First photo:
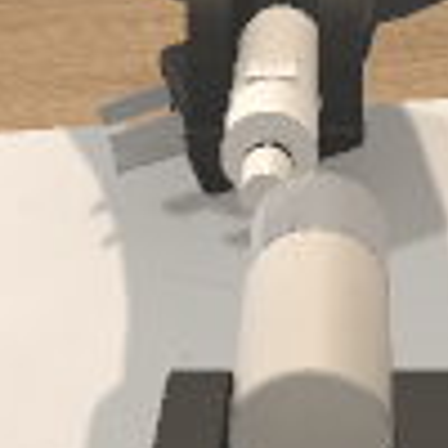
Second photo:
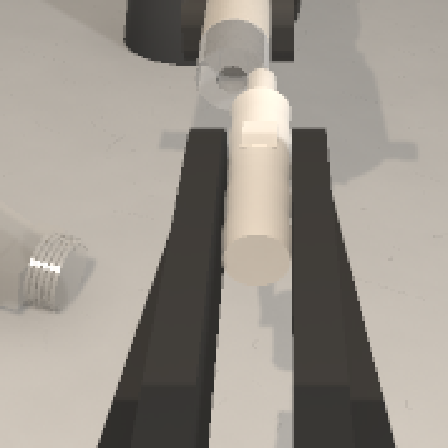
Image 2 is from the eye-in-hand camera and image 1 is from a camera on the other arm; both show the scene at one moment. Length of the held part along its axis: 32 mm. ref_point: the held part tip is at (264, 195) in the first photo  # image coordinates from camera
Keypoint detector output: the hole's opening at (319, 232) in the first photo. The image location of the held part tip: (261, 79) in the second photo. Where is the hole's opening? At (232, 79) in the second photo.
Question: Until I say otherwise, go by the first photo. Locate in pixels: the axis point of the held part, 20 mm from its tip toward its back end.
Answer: (276, 91)
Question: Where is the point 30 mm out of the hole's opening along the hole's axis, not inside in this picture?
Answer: (326, 66)
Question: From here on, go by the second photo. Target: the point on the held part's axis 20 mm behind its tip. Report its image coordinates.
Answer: (258, 183)
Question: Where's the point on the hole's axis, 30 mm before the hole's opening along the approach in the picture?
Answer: (218, 236)
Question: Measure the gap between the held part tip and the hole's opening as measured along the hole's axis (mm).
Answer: 2.7
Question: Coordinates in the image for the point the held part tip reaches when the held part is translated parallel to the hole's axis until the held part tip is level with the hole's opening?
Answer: (262, 68)
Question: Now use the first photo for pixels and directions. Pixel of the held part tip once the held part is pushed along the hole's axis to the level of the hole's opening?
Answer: (263, 213)
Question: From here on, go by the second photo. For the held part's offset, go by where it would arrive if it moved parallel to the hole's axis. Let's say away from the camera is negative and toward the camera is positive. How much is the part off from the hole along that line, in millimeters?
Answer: +2.0 mm
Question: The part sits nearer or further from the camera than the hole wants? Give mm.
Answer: Nearer, 2.0 mm.
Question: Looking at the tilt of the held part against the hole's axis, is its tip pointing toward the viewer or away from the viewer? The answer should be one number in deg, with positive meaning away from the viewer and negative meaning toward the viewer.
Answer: -2
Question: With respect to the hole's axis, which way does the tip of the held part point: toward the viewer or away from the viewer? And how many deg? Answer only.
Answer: 2° toward
